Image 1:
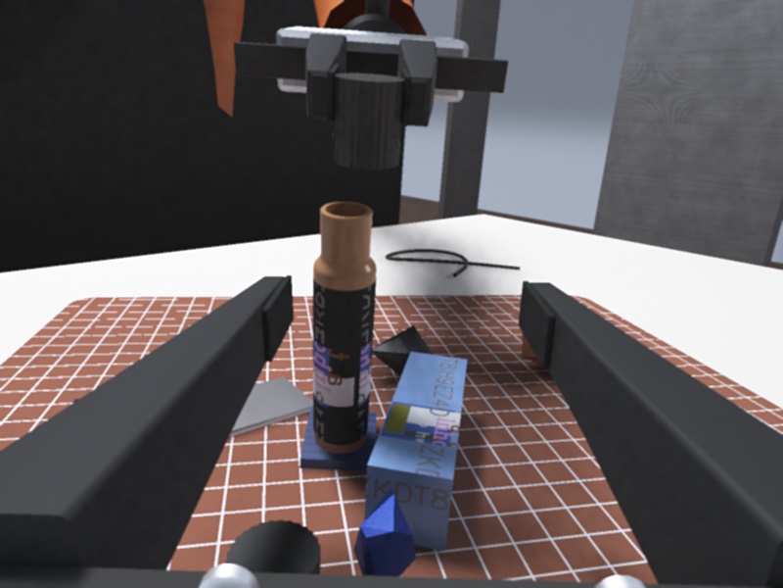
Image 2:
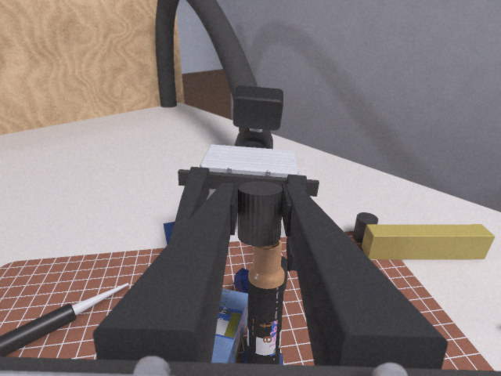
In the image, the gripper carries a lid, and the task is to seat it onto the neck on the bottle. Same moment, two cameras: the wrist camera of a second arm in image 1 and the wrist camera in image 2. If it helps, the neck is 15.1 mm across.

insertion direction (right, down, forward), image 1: [-0.06, 0.89, 0.46]
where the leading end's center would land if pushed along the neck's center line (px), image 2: (258, 256)
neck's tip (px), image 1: (346, 209)
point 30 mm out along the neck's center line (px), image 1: (349, 101)
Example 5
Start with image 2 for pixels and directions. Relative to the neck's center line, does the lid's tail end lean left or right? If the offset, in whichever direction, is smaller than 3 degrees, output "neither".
neither
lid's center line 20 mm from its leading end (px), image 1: (369, 92)
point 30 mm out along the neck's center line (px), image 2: (269, 188)
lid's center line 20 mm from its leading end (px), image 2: (260, 196)
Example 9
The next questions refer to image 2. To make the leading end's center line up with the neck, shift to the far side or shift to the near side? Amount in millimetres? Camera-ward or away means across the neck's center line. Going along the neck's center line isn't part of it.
far side, 14.9 mm
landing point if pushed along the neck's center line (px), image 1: (364, 195)
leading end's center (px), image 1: (366, 161)
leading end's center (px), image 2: (259, 236)
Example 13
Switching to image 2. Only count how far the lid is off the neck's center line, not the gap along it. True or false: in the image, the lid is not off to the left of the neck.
False
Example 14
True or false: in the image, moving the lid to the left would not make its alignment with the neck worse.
False
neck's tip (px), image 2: (267, 242)
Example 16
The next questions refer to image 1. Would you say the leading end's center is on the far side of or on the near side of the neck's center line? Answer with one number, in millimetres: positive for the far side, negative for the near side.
14.5
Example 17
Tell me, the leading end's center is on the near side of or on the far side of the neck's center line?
far side
